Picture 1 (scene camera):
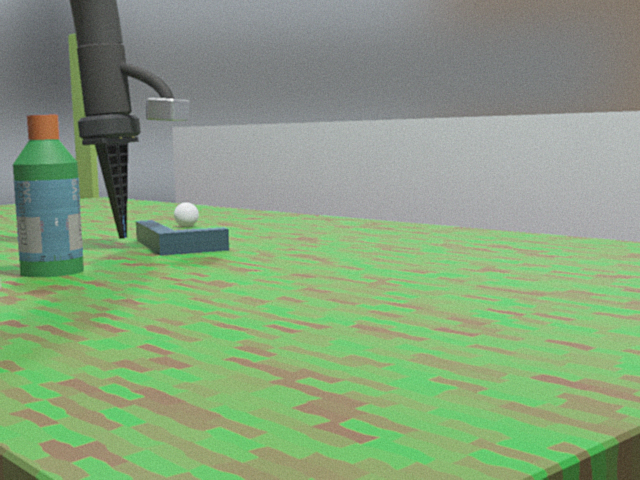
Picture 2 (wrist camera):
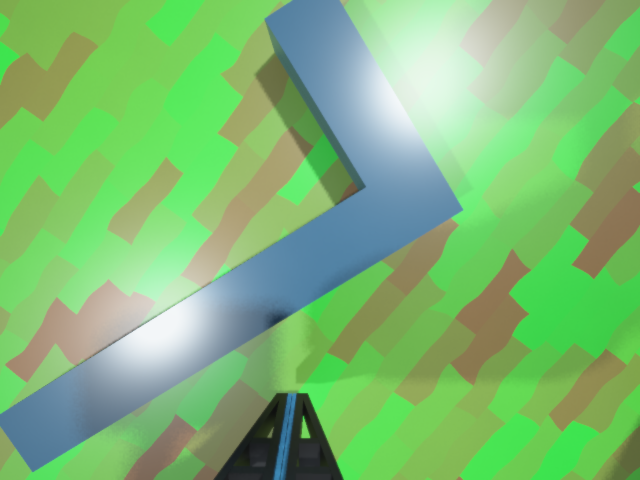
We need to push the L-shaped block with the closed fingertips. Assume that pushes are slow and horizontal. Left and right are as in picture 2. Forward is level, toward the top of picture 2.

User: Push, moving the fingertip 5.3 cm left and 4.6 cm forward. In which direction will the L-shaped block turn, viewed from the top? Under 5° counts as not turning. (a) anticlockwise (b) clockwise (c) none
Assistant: b
